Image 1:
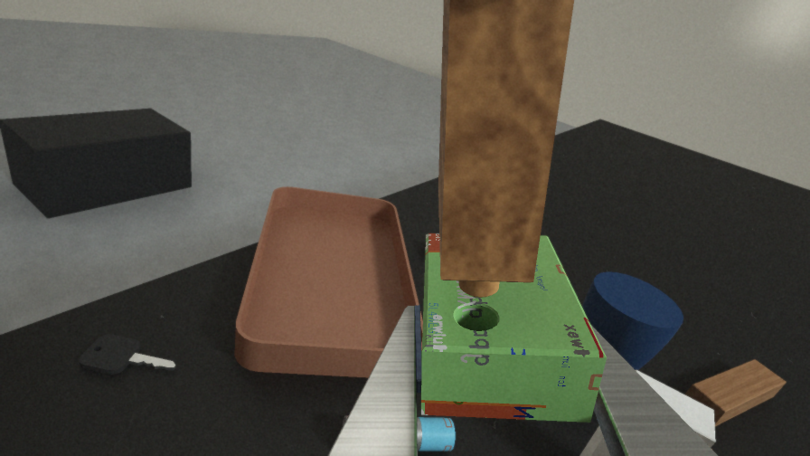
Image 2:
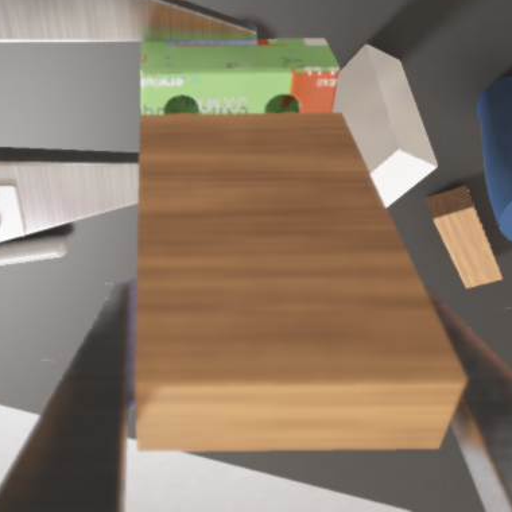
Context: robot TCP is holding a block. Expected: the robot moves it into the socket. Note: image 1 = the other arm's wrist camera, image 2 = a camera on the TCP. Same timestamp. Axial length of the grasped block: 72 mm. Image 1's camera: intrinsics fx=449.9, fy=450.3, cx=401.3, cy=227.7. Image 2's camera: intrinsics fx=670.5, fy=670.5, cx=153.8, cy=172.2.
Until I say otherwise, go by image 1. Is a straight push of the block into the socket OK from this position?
Yes. It's lined up and straight, so slide it straight in.
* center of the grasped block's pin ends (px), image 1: (473, 256)
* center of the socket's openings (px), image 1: (471, 282)
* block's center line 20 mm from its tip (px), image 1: (480, 160)
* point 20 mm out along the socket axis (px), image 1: (478, 192)
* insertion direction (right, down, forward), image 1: [0.01, 0.89, 0.45]
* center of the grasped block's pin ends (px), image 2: (234, 125)
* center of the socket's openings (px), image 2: (232, 110)
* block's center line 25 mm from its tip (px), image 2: (249, 195)
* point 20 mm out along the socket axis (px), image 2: (242, 160)
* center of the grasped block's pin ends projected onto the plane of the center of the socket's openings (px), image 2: (231, 110)
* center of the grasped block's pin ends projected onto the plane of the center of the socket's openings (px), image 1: (471, 282)
